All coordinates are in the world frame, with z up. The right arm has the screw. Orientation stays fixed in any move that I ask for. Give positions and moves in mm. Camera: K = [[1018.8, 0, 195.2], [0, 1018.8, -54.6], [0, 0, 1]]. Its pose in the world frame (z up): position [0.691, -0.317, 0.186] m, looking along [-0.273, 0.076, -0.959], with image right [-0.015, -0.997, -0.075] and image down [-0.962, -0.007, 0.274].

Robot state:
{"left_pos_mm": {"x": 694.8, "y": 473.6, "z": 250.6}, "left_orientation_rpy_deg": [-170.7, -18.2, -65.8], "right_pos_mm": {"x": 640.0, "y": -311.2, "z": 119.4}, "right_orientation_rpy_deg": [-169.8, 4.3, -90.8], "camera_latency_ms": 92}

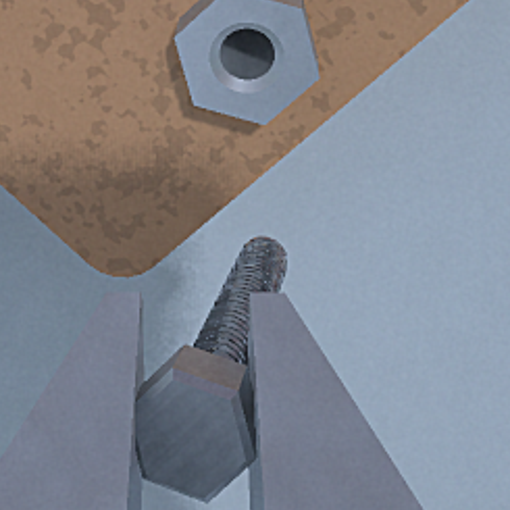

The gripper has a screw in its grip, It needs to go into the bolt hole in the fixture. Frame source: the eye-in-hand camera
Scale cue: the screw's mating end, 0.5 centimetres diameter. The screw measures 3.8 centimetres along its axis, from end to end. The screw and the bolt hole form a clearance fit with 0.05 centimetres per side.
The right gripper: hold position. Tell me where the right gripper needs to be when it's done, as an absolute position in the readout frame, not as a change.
{"x": 640.0, "y": -311.2, "z": 119.4}
